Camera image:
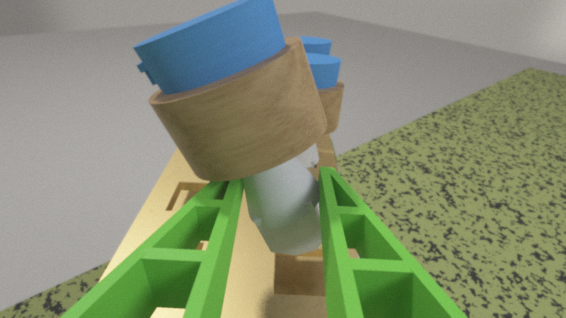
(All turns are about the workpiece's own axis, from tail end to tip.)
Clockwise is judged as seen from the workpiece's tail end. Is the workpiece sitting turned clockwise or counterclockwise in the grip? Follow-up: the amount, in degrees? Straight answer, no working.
4° counterclockwise
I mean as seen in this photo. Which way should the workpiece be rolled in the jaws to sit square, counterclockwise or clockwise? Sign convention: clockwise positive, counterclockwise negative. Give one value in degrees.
4
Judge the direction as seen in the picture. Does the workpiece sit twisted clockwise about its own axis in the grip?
no
